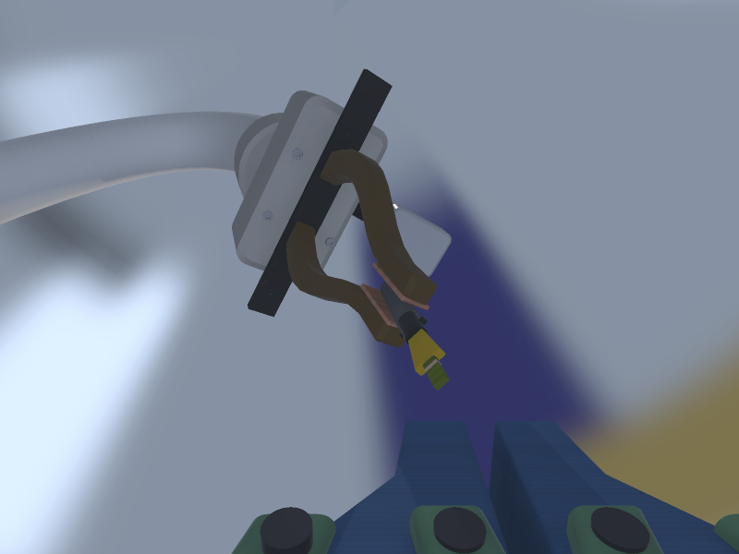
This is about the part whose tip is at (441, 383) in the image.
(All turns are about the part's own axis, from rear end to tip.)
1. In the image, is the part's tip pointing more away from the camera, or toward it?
Toward

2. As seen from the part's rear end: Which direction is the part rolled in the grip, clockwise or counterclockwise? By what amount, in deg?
Counterclockwise, 18°
